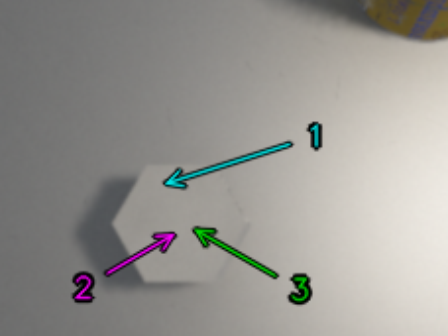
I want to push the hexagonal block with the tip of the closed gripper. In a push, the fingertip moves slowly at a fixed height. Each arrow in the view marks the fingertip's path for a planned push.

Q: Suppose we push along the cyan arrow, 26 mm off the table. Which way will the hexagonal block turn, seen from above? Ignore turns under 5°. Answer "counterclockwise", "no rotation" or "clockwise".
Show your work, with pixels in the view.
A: The push goes from (289, 144) to (166, 183).
In the view, it goes mostly left.
The center of mass is at (186, 225).
The push's line passes above the center of mass.
Pushing left, above the center of mass, turns it counterclockwise.
Answer: counterclockwise
